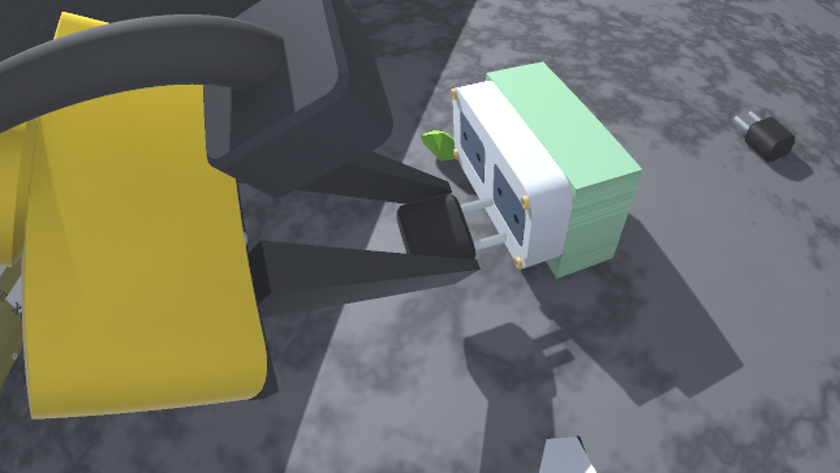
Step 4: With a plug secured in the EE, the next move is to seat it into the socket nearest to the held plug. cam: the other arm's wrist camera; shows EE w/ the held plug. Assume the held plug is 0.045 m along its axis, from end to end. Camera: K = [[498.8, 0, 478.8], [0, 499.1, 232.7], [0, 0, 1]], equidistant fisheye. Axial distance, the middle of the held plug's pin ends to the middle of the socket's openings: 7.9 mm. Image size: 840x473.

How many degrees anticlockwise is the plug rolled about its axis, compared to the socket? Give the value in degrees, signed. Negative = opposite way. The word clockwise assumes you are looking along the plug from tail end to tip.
-18
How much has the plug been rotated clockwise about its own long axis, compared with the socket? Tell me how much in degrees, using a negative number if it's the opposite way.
18
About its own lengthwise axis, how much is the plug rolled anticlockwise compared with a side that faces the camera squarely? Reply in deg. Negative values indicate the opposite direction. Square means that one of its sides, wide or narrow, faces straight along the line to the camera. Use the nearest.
20
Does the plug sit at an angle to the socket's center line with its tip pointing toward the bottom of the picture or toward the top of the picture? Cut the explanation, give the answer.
down
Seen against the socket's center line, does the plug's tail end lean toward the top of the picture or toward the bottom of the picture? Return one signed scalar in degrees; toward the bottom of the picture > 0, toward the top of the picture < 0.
-2
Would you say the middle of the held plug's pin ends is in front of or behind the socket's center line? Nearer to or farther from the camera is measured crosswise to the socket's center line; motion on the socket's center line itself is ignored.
in front
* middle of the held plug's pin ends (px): (498, 218)
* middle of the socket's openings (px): (508, 205)
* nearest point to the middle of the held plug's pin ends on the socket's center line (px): (492, 210)
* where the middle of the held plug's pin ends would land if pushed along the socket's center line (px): (513, 214)
